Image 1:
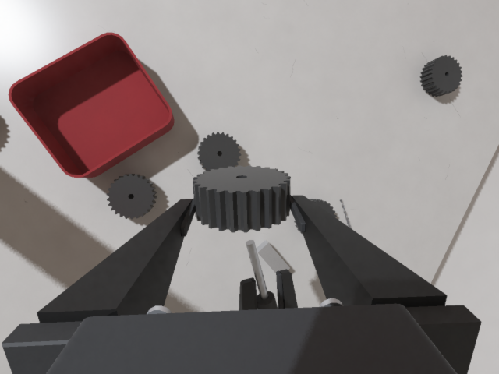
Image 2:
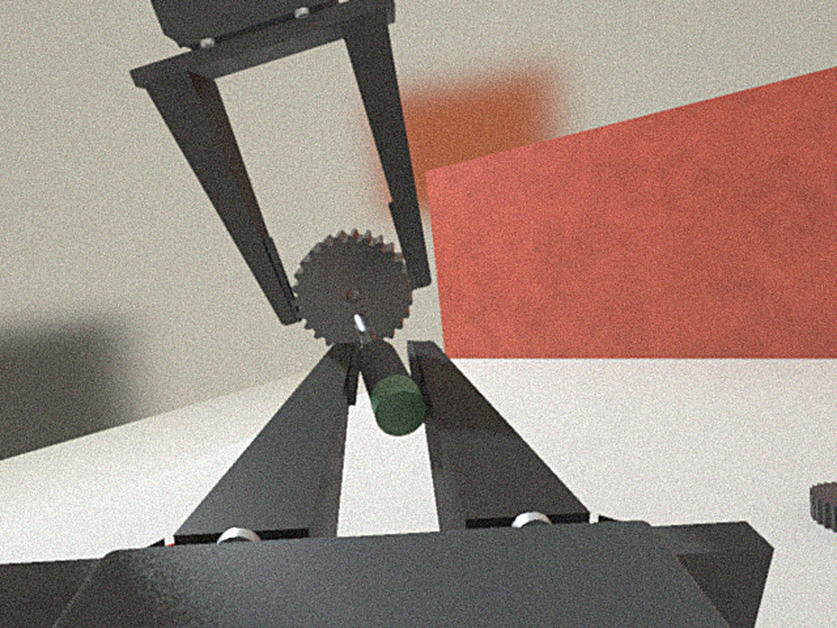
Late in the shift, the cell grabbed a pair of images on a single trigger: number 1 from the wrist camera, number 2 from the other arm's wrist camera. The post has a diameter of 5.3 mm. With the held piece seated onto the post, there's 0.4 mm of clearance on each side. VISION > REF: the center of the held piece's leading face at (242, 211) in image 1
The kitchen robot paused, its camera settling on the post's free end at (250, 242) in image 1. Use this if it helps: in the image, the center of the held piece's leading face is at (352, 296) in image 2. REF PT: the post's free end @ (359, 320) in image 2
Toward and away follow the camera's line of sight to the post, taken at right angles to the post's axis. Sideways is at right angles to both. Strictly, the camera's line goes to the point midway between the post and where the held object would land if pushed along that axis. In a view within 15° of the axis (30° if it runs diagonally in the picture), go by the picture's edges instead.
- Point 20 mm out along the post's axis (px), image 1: (241, 212)
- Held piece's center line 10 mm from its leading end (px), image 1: (242, 194)
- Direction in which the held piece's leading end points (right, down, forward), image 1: [0.02, 0.95, 0.31]
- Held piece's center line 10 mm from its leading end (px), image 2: (354, 289)
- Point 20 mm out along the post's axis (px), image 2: (353, 306)
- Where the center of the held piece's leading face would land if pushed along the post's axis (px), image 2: (359, 310)
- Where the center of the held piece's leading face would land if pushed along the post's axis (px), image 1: (251, 245)

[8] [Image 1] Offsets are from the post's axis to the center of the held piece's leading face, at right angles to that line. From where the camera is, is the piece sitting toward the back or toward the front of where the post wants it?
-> front

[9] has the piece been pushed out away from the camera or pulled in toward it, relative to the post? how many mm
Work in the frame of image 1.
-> pulled in toward the camera, 4.0 mm

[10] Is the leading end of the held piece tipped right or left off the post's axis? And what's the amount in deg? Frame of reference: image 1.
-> 12° left

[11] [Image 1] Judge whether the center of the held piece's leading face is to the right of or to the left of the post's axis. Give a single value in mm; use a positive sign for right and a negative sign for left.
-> 0.6
